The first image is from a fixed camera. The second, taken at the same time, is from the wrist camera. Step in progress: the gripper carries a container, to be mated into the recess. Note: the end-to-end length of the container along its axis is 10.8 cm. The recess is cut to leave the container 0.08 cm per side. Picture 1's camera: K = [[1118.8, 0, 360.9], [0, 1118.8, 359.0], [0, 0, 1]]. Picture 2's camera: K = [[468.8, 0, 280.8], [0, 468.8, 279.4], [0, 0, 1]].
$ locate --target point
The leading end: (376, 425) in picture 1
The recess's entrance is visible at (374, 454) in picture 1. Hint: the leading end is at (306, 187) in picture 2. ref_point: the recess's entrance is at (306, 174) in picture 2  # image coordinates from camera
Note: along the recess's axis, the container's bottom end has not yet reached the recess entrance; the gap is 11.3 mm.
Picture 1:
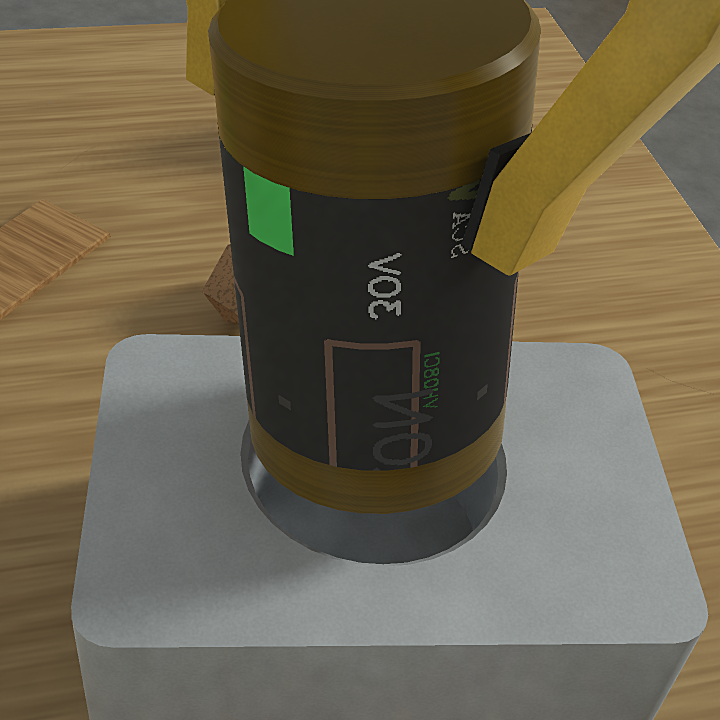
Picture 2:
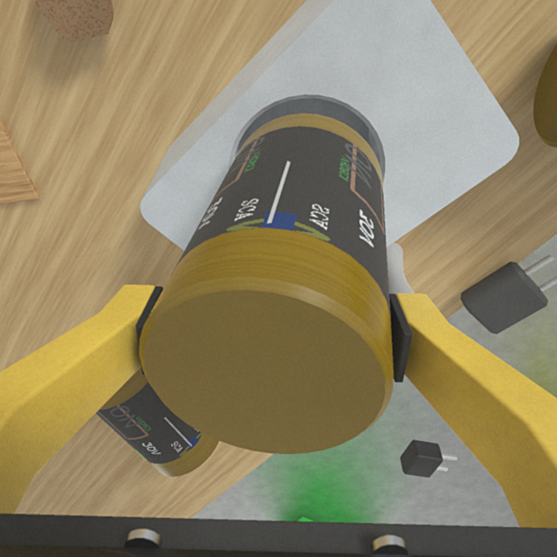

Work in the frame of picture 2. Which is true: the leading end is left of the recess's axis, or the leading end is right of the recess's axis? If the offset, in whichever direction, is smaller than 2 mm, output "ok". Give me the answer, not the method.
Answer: ok
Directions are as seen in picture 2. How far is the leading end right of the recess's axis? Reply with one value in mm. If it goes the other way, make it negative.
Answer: 0
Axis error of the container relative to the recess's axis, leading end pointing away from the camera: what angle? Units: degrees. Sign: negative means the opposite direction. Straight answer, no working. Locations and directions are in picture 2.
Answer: 1
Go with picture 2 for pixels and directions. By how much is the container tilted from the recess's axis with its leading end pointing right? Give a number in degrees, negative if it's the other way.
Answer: 8
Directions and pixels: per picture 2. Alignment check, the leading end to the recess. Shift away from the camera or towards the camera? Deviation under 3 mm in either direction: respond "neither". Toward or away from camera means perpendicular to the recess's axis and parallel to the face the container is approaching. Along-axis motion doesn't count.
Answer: neither
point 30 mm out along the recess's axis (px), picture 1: (386, 374)
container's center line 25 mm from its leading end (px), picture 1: (376, 349)
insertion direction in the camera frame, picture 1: [-0.09, 0.71, 0.70]
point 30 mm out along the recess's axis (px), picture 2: (309, 208)
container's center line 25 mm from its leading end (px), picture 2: (299, 216)
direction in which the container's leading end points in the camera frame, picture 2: [0.14, -0.61, 0.78]
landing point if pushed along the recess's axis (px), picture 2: (305, 175)
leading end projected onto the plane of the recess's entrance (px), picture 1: (372, 454)
